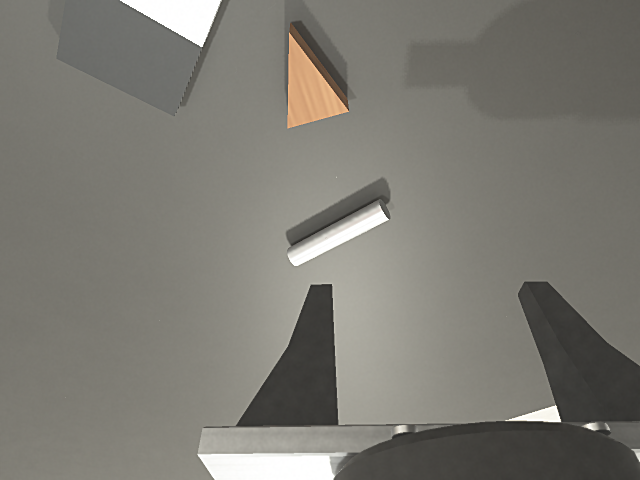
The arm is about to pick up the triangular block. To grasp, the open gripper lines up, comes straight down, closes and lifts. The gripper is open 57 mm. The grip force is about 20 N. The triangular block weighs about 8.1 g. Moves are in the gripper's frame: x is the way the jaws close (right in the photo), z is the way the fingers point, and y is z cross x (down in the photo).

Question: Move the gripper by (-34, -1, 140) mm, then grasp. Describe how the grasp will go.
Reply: It's held firmly, and lifts cleanly.
